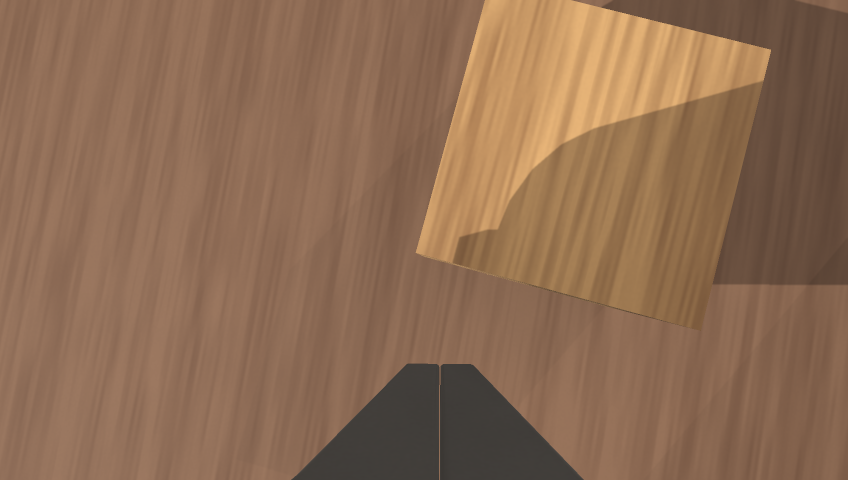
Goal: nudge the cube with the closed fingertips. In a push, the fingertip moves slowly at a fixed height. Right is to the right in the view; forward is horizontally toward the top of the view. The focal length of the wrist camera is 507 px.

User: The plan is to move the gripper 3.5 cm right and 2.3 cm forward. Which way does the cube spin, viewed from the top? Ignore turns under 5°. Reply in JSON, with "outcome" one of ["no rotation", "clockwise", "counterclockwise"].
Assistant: {"outcome": "counterclockwise"}

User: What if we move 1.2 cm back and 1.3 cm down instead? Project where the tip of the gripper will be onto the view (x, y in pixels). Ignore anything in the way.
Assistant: (439, 417)

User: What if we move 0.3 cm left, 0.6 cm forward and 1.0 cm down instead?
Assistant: (426, 339)
